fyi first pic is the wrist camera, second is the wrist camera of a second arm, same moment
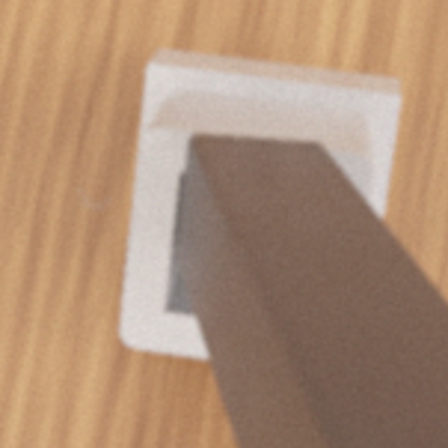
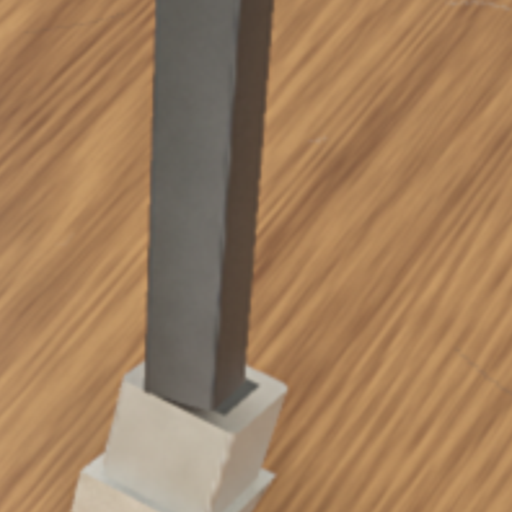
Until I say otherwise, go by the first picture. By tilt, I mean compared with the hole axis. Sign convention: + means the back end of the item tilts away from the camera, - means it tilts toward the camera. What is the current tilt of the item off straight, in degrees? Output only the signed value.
-4
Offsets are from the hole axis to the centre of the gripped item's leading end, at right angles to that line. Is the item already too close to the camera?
Yes
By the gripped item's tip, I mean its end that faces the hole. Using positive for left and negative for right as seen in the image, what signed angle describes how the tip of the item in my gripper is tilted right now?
11°
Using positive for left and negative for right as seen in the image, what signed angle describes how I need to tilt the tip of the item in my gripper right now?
-11°
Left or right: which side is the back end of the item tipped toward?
Right
